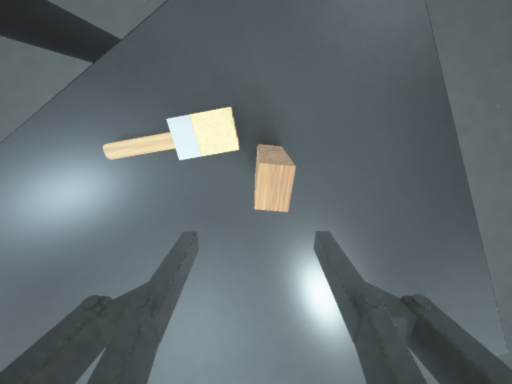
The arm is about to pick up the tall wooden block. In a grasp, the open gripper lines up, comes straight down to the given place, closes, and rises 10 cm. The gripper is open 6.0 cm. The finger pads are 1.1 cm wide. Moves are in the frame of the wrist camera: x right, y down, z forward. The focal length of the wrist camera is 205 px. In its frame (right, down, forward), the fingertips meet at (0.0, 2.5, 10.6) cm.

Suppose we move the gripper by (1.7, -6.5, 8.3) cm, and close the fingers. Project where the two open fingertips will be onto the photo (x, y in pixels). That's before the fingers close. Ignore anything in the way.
(241, 148) and (306, 148)

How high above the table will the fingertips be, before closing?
6.0 cm

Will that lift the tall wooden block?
No
